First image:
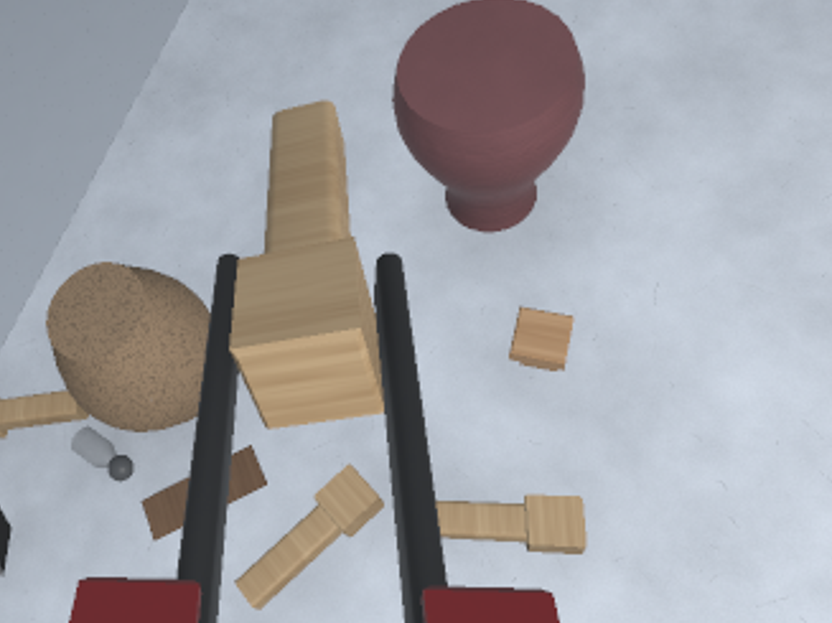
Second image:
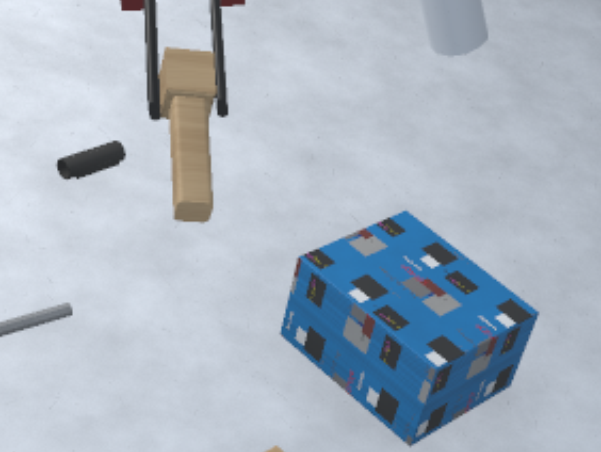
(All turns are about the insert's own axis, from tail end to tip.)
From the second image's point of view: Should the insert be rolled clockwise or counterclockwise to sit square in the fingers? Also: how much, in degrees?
14 degrees counterclockwise
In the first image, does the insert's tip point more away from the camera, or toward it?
away
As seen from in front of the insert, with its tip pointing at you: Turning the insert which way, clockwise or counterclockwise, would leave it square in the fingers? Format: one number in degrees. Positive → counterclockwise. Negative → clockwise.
+14
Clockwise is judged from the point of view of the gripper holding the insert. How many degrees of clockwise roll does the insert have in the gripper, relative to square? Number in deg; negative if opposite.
-14
